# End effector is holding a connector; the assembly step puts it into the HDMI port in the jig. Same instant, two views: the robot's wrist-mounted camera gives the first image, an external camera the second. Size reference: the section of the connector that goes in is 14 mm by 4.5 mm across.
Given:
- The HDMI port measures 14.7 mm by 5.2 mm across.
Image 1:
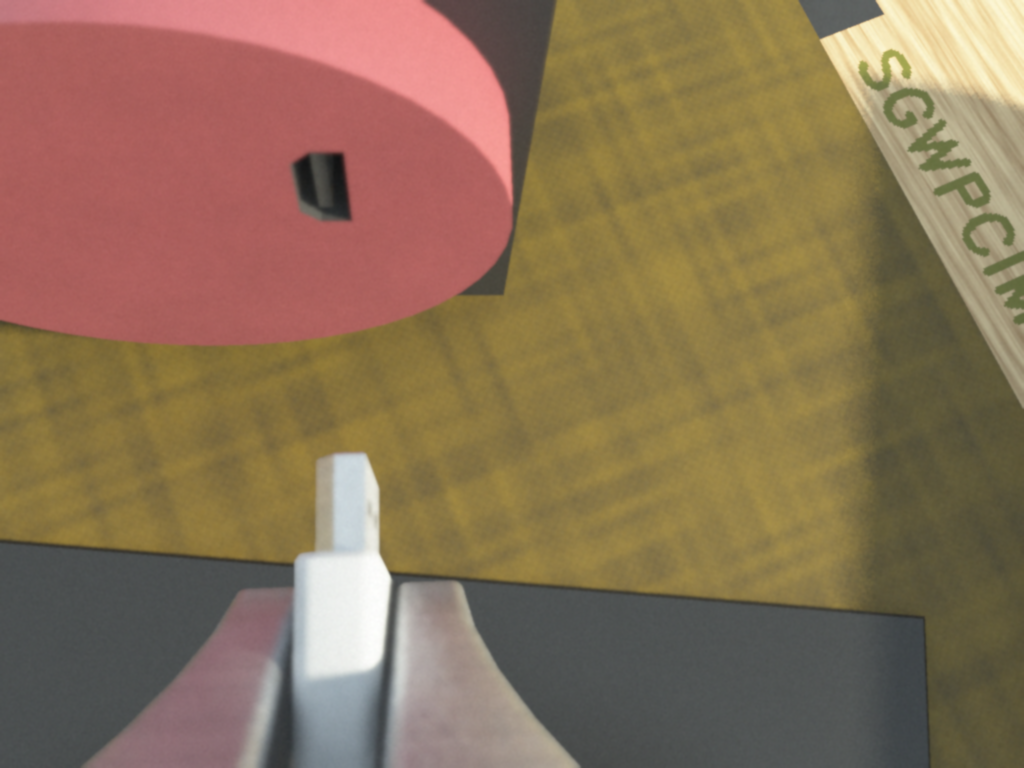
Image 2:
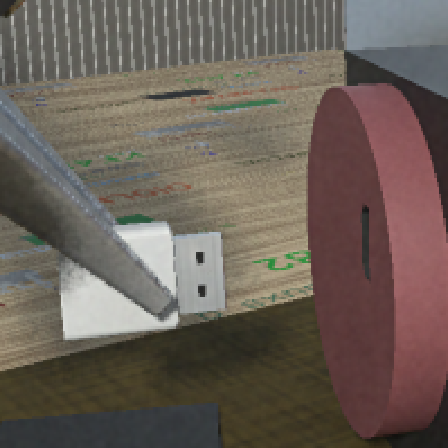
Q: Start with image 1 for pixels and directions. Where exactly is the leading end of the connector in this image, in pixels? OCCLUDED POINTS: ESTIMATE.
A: (347, 470)

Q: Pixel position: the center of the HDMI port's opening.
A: (321, 188)

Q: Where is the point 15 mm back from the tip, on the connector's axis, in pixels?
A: (347, 635)

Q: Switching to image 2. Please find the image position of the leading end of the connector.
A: (222, 269)

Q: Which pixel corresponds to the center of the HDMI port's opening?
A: (365, 241)

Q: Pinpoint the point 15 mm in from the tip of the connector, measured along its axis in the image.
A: (139, 277)

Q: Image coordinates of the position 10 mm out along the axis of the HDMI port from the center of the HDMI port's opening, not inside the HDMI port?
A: (314, 246)

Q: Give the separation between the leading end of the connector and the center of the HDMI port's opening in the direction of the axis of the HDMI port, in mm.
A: 28

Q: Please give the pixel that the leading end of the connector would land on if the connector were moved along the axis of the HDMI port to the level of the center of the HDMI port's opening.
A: (369, 254)

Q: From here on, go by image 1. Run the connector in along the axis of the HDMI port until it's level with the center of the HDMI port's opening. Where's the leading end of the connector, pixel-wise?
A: (349, 197)

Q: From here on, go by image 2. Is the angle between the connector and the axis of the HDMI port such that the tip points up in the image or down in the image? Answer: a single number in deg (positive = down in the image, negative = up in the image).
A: -1

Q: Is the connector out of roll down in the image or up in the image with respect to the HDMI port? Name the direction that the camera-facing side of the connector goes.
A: up

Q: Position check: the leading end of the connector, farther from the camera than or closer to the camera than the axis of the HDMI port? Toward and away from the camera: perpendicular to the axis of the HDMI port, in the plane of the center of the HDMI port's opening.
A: closer

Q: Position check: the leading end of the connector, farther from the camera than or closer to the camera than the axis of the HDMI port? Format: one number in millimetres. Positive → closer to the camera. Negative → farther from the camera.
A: +2
